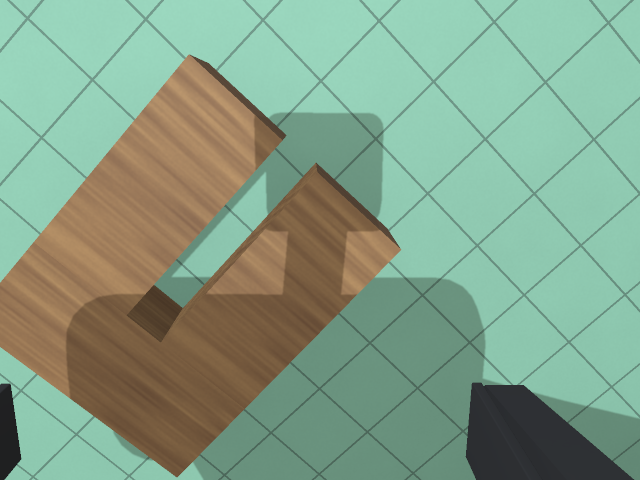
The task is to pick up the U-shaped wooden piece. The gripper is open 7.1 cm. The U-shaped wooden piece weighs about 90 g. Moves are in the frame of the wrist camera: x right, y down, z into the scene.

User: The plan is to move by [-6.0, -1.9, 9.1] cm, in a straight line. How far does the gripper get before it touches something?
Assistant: About 7.0 cm

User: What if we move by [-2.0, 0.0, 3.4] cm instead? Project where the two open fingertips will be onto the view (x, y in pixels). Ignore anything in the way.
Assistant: [14, 369] and [337, 368]

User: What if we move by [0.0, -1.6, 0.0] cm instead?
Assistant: [17, 319] and [468, 319]

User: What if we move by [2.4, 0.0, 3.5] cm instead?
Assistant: [216, 368] and [534, 367]
